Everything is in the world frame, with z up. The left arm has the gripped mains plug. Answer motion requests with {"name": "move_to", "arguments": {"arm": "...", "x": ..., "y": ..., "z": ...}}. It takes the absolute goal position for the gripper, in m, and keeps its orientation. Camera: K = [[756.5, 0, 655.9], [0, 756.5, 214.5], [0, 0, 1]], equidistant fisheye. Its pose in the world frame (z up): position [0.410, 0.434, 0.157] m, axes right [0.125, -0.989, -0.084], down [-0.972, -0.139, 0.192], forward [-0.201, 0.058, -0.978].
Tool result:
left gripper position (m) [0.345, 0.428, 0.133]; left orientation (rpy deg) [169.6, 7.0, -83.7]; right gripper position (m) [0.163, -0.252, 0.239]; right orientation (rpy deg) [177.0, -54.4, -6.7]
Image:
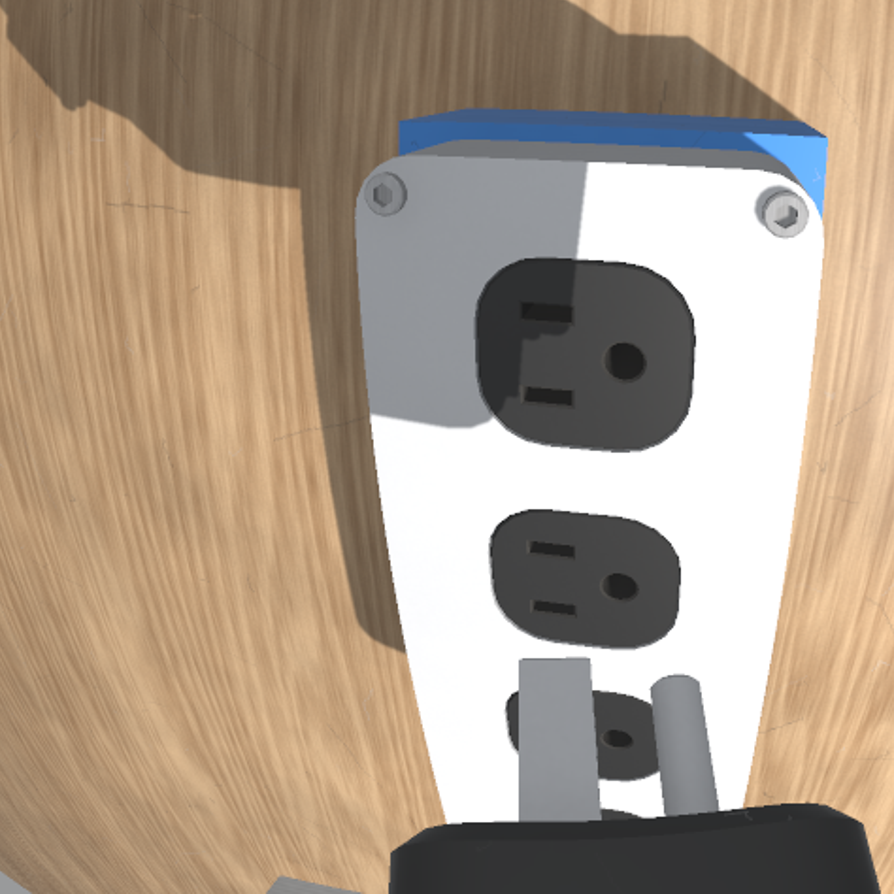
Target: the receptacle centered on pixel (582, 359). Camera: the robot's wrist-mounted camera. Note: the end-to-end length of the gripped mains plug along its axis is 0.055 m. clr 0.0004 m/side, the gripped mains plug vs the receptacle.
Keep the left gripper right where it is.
{"name": "move_to", "arguments": {"arm": "left", "x": 0.345, "y": 0.428, "z": 0.133}}
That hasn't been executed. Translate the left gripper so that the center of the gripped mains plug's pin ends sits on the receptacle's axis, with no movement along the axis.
{"name": "move_to", "arguments": {"arm": "left", "x": 0.360, "y": 0.440, "z": 0.133}}
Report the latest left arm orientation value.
[169.6, 7.0, -83.7]
